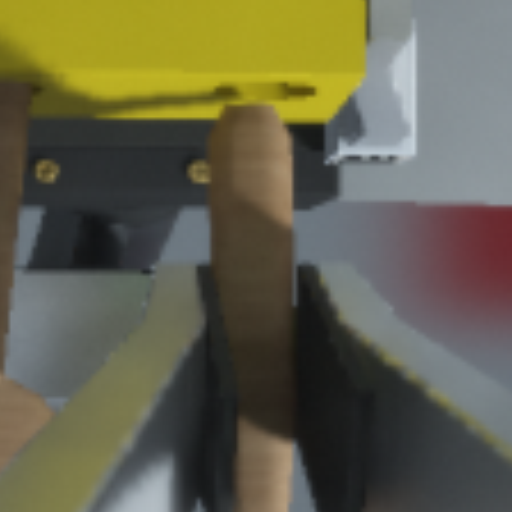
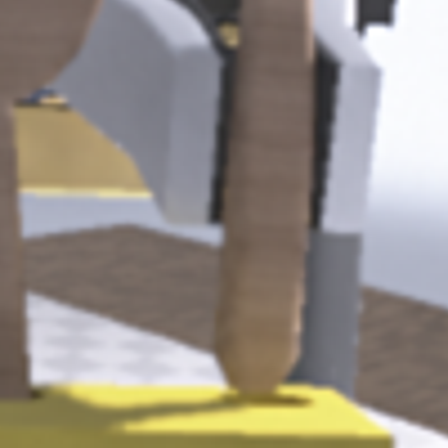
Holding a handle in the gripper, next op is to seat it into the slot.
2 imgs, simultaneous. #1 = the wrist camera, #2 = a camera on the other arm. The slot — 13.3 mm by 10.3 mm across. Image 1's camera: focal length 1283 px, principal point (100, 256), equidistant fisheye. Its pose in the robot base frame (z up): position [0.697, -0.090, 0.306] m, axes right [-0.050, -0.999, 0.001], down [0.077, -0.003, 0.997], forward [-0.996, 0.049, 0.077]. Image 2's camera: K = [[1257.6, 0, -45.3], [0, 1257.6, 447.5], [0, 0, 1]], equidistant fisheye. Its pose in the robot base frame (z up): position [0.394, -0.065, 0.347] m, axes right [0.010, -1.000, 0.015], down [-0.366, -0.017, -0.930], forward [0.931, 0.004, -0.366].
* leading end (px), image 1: (247, 106)
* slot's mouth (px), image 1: (264, 91)
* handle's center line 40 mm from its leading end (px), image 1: (255, 428)
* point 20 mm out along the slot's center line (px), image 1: (265, 252)
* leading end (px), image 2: (251, 388)
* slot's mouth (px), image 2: (263, 399)
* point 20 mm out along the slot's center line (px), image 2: (271, 237)
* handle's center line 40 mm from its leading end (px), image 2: (275, 58)
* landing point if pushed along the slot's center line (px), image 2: (251, 401)
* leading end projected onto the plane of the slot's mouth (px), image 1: (247, 93)

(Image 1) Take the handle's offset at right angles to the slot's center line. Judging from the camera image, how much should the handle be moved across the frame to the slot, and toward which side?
2.1 mm toward the right

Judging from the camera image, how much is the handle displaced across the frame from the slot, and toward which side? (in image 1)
2.1 mm toward the left

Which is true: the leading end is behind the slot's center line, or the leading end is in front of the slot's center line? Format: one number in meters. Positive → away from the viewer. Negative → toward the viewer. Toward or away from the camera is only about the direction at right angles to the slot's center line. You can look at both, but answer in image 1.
0.0015

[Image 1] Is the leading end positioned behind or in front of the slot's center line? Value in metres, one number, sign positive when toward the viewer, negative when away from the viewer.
-0.0015

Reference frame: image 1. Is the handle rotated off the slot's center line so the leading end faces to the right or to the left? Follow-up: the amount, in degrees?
left, 2°

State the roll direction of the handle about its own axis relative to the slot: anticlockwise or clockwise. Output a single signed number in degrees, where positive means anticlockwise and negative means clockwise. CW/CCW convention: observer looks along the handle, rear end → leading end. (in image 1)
8

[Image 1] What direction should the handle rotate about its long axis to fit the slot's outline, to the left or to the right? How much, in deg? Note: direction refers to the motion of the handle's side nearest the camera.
right, 8°

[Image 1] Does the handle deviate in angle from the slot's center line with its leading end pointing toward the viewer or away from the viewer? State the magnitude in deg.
toward, 2°

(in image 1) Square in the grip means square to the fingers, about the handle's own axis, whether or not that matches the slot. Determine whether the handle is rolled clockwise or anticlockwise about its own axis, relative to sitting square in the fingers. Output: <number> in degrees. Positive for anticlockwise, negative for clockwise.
8

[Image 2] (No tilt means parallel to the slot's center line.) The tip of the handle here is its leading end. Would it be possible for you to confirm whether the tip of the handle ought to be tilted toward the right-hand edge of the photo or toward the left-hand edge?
It ought to be tilted toward the right-hand edge.

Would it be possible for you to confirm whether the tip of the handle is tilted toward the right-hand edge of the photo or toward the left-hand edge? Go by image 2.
It is tilted toward the left-hand edge.
